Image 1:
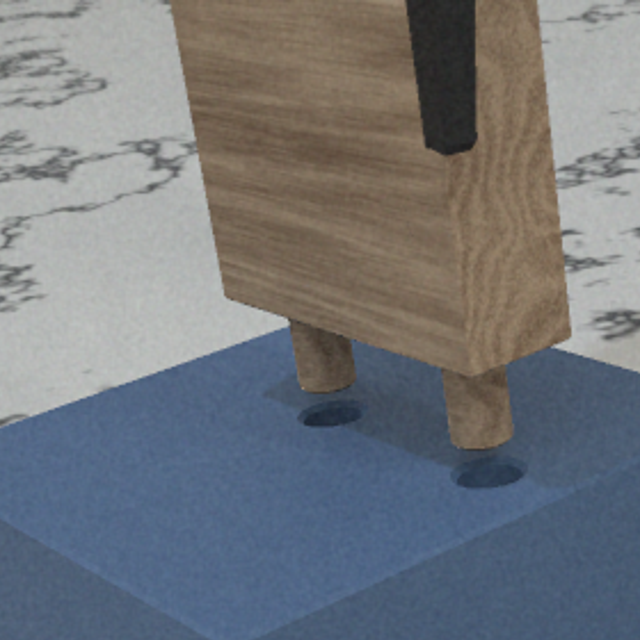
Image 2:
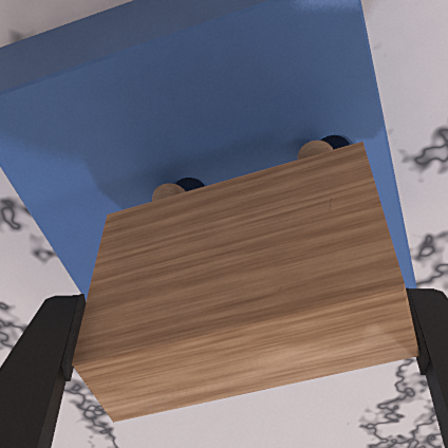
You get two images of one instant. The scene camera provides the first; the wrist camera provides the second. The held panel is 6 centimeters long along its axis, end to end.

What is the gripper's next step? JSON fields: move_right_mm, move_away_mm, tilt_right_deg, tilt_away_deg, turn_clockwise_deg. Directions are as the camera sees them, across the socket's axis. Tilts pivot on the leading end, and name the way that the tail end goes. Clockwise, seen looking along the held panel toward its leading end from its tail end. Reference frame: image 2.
{"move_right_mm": 4.3, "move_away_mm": 1.4, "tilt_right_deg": 0, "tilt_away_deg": 0, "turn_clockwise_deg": 0}
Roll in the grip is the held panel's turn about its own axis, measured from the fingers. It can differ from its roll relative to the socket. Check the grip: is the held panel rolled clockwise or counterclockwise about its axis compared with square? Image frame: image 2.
Counterclockwise
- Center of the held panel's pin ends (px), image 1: [402, 411]
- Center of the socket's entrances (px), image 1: [407, 441]
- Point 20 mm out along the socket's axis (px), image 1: [387, 305]
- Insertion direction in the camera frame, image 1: [0.10, 0.89, 0.44]
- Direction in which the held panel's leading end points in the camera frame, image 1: [0.10, 0.89, 0.43]
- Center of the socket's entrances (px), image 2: [259, 174]
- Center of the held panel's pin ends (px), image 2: [241, 176]
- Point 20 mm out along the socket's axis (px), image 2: [262, 222]
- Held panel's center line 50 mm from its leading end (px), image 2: [244, 322]
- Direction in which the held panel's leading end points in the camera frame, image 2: [-0.01, -0.67, 0.74]
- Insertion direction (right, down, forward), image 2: [-0.01, -0.67, 0.74]
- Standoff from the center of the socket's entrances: 2.8 mm
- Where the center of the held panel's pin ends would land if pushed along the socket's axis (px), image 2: [241, 170]
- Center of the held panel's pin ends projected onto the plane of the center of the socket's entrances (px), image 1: [404, 429]
